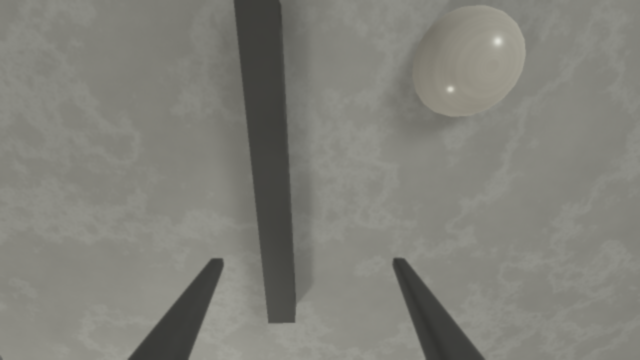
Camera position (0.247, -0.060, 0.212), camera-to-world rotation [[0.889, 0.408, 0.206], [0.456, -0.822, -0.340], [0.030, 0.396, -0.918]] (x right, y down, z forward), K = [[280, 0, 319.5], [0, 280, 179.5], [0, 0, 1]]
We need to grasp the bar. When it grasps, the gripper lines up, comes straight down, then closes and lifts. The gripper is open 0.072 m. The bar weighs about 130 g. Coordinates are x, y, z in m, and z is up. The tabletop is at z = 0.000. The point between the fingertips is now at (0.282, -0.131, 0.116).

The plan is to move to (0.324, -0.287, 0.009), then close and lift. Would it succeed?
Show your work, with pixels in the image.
Open fingertips: (241, 318) and (313, 318)
Their height above the table: 0.009 m
Way in: clear.
Between the pads: nothing. They close 0.004 m to the side of it.
Answer: No.

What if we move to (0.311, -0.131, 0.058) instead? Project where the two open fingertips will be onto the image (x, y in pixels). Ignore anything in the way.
(294, 217) and (406, 217)

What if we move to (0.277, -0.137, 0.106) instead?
(215, 252) and (371, 252)

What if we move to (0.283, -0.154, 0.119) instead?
(205, 304) and (368, 302)

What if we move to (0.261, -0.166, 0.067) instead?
(193, 237) and (311, 237)

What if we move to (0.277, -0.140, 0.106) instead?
(213, 258) and (368, 258)

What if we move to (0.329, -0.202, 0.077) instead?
(272, 323) and (378, 322)
